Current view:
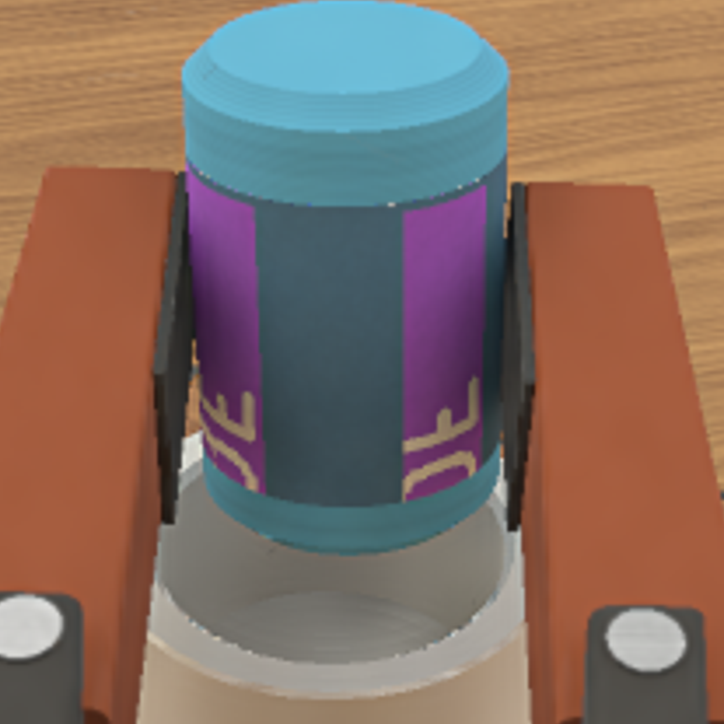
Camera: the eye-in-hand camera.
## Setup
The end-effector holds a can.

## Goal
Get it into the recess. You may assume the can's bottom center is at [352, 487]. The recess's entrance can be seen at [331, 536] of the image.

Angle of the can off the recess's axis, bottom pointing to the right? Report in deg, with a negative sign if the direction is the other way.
2.2

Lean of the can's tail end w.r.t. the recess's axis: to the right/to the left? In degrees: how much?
2.2° left

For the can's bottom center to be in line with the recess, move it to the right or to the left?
Left

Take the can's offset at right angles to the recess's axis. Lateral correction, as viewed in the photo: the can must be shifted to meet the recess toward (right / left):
Left

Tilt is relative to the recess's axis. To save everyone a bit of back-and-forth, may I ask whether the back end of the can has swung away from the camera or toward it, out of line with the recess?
Away
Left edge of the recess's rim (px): [156, 532]
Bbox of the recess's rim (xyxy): [155, 430, 504, 657]
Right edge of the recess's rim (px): [505, 539]
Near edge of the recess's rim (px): [327, 657]
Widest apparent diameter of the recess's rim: 349 px
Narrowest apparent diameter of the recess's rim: 226 px
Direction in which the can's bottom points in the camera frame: [-0.01, 0.88, 0.47]
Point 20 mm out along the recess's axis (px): [335, 335]
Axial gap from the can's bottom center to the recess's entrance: 4.8 mm
